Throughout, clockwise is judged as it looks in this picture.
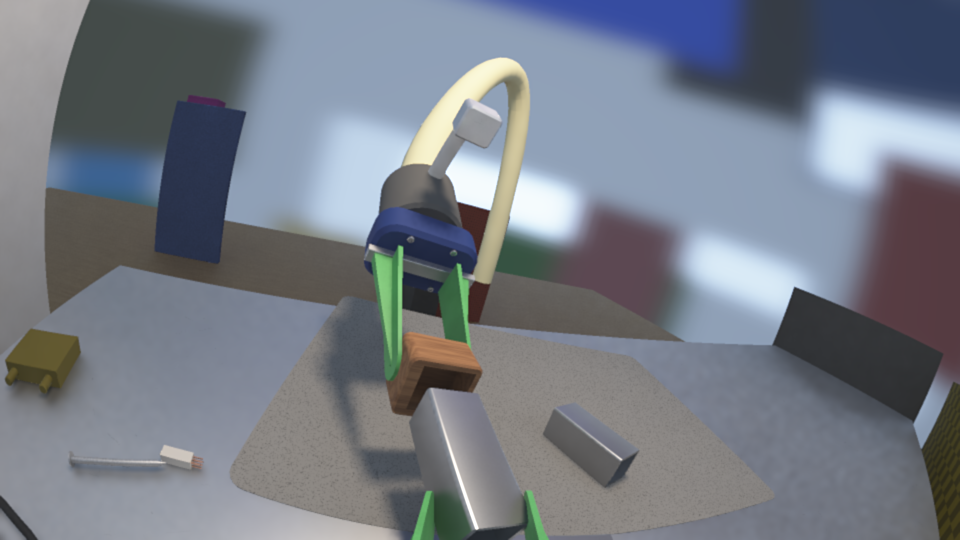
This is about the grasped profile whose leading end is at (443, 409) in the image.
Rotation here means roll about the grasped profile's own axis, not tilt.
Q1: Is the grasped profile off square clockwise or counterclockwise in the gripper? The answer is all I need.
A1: Clockwise
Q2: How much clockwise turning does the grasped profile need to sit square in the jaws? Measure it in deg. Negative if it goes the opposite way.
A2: -27.8
